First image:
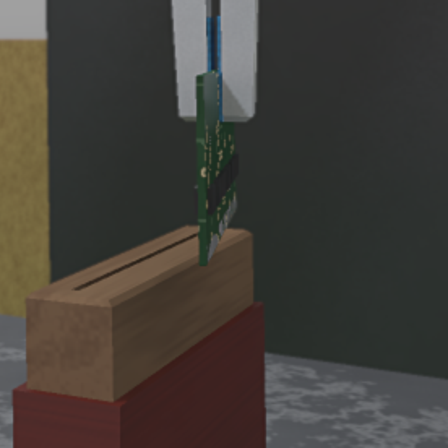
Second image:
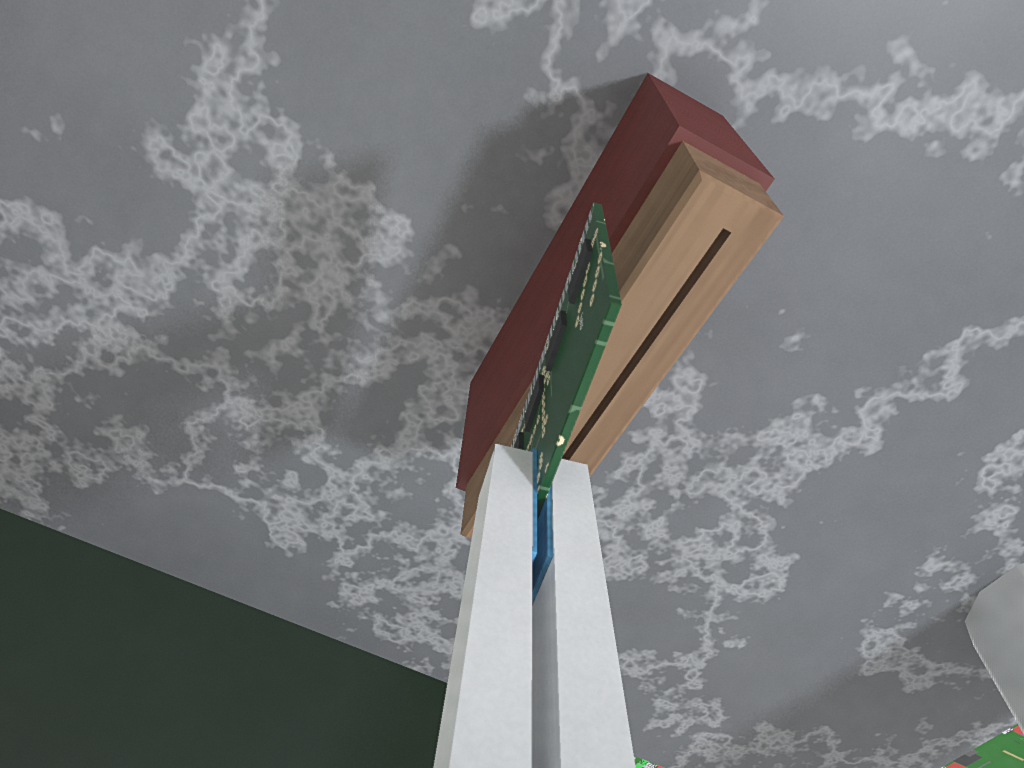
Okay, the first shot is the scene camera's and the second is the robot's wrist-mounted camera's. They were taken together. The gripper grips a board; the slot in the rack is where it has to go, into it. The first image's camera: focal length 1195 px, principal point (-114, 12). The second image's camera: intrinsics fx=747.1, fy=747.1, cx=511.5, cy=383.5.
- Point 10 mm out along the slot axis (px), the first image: (145, 216)
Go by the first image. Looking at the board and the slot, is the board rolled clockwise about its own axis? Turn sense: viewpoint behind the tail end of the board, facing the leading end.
No
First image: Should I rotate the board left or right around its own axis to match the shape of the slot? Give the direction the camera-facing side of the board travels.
Left
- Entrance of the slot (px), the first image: (145, 257)
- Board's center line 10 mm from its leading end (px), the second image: (530, 425)
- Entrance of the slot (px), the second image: (608, 397)
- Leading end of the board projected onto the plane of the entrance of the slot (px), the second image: (531, 379)
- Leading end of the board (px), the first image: (220, 233)
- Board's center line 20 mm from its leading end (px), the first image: (218, 148)
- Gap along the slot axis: 6.5 mm
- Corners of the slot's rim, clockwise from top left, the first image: (74, 288), (195, 233), (202, 233), (82, 289)
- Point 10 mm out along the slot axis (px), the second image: (612, 424)
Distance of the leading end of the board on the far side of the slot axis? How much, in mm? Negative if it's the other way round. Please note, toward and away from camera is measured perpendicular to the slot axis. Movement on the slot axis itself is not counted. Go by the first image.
-1.8
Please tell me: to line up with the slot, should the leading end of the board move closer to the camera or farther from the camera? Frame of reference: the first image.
Farther
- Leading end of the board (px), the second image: (531, 396)
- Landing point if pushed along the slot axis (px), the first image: (220, 261)
